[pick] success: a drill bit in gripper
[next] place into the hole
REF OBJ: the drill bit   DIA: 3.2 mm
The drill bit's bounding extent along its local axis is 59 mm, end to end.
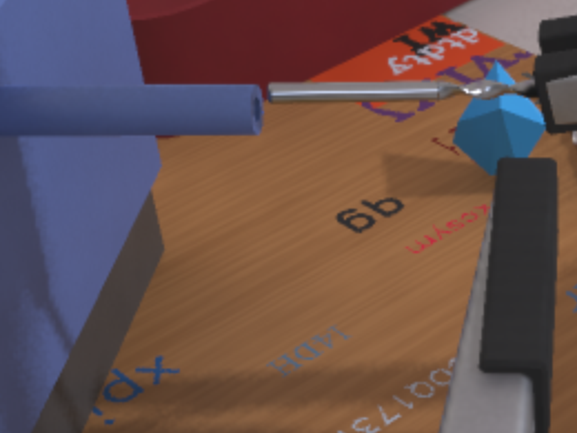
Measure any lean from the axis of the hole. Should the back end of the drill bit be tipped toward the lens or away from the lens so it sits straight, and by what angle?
Toward the lens, 21°
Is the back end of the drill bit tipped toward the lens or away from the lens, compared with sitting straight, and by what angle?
Away from the lens, 21°
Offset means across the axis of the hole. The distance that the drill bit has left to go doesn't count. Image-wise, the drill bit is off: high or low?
High
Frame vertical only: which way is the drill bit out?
Toward the top
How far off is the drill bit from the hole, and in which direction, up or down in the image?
2.4 mm up
